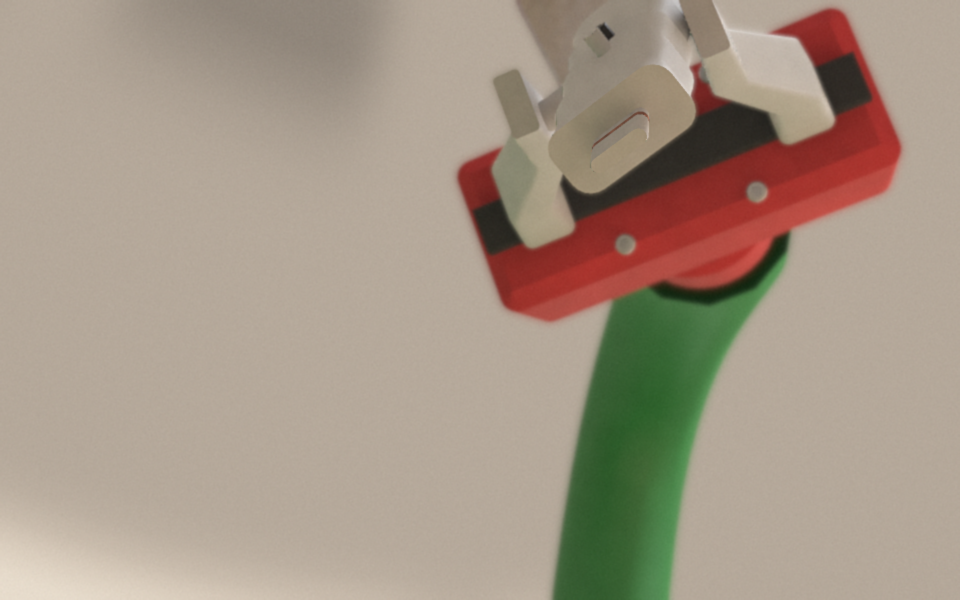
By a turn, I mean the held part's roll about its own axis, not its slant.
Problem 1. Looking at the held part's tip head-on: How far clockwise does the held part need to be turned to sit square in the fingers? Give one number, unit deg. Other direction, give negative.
16
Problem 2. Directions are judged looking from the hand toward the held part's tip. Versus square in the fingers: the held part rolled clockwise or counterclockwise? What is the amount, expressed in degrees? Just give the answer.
Clockwise, 16°
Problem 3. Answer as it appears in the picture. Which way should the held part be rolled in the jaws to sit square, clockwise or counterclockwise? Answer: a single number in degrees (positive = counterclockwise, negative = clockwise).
-16
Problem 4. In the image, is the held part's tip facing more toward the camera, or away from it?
Toward
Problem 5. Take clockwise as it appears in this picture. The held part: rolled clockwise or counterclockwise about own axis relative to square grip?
Counterclockwise
